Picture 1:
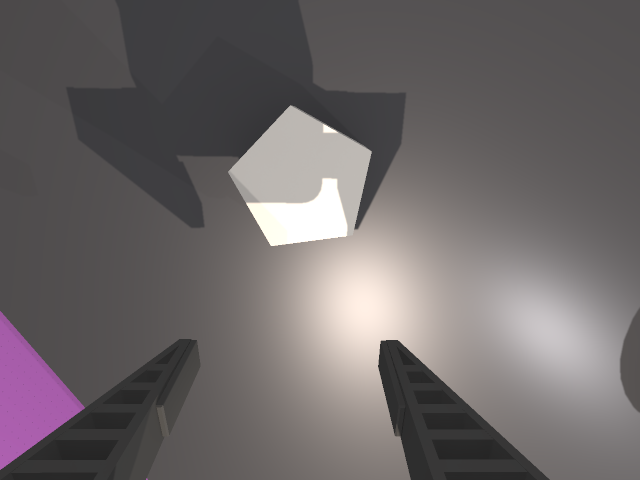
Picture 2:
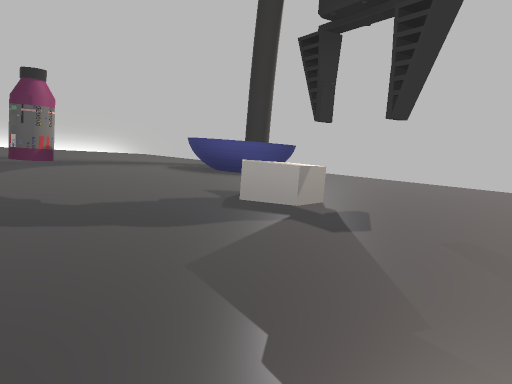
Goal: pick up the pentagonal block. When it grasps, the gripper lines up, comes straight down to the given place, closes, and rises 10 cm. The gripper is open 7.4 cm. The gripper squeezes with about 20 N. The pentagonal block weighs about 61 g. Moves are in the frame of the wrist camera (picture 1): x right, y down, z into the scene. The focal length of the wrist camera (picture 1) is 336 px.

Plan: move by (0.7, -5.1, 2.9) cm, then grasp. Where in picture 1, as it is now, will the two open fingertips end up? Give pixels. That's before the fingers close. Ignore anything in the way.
(233, 229) and (382, 231)

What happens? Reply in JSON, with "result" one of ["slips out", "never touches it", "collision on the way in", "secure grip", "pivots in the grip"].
{"result": "secure grip"}

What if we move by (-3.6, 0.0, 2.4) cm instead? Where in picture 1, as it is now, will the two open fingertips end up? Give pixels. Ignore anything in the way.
(143, 335) and (297, 336)

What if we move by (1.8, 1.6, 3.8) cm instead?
(259, 358) and (400, 358)

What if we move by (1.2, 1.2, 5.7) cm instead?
(255, 340) and (382, 341)
